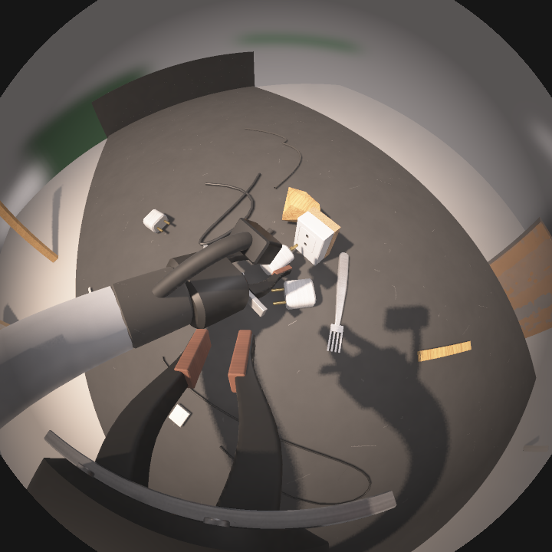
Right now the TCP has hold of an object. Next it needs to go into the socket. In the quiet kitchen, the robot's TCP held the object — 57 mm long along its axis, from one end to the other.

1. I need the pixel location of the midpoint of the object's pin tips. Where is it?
[294, 246]
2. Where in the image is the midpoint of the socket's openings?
[306, 240]
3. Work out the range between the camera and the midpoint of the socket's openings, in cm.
29.2 cm
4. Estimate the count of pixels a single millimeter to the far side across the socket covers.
0.4
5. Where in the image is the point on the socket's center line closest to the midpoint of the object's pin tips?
[301, 243]
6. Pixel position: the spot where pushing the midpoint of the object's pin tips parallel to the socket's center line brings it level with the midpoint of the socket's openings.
[299, 242]
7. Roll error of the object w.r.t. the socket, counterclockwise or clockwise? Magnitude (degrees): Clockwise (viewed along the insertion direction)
Hard to tell from this view: probably between 36° clockwise and 7° clockwise. I'd look again from closer, or from another side.
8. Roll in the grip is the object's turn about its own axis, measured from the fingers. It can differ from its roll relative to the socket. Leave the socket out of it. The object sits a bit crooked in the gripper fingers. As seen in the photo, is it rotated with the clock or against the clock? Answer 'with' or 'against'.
with
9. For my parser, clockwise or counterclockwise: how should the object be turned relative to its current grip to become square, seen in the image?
counterclockwise
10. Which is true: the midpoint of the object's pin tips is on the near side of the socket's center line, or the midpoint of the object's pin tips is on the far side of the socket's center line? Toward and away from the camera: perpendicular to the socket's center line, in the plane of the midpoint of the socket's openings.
far side
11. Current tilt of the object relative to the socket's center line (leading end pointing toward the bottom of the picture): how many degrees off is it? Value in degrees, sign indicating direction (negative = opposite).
-1
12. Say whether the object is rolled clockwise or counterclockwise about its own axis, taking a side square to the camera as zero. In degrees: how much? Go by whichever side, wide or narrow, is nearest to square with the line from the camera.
Unclear from this view: somewhere between 30° clockwise and 1° clockwise. A closer look or another angle would help.
